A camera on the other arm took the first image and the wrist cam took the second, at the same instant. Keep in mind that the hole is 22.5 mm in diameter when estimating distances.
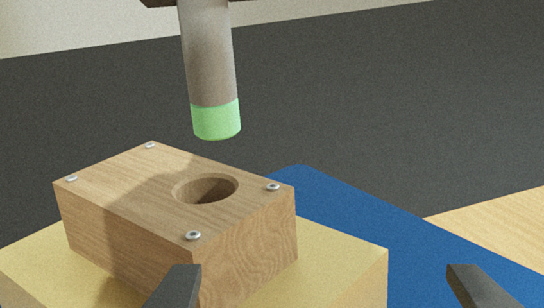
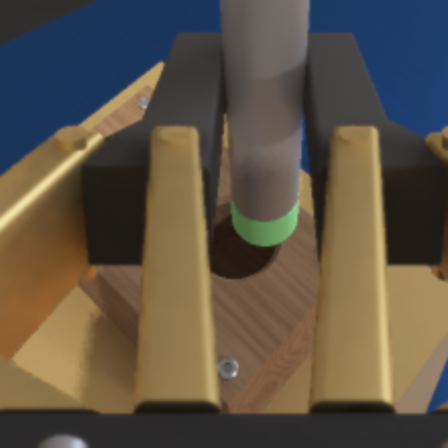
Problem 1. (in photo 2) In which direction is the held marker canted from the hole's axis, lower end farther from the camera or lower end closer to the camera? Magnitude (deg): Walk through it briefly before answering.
If it were straight, the held marker would be seen about 29° from end-on
It's seen about 29° from end-on
Its upper end leans 29 - 29 = 0°
=> 0 degrees

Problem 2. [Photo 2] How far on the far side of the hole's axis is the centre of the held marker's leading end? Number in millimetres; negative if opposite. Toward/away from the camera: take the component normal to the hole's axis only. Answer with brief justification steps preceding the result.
Photo 2: lower end at (264, 217), hole at (235, 236)
Photo 1: lower end at (217, 132), hole at (205, 187)
Let g be the gap along the axis, d the offset away from photo 2's camera, and s the offset to the right in photo 2
s ≈ 7.7 mm
In photo 2 it looks 3.9 mm out along the axis: 0.47 g + 0.88 d - 0.03 s = 3.9
In photo 1 it looks 18.1 mm out along the axis: 0.89 g + 0.45 d - 0.05 s = 18.1
Solving: g = 25.2 mm, d = -8.8 mm
=> -8.8

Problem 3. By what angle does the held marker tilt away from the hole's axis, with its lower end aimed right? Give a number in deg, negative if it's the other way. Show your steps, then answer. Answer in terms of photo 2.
Lower end at (264, 217)
50 mm back along its center line: (264, 89)
If it were straight, that would be at (264, 89)
The difference has a component of 0.0 px left
At about 5.01 px/mm, that's 0.0 / 5.01 = 0.0 mm
Its upper end leans asin(0.0 / 50) = 0° that way
=> 0

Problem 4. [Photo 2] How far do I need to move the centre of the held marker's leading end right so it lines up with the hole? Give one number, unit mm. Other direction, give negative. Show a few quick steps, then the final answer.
Lower end at (264, 217), hole at (235, 236)
Gap along the axis ≈ 25.0 mm
Pushed straight in, it lands at (264, 265)
Its miss has a component of 28.8 px right
Scale that way ≈ 3.74 px/mm
Offset = 28.8 / 3.74 = 7.7 mm
=> -7.7
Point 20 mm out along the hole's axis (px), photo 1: (198, 138)
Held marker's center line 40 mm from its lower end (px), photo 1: (203, 13)
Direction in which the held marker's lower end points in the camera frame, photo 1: [0.07, 0.91, 0.41]
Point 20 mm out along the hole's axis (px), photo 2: (233, 197)
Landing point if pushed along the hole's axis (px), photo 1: (225, 196)

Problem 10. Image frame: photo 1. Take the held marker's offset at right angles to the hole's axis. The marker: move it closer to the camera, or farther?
Farther

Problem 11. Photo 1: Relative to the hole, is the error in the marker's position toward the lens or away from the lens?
Toward the lens
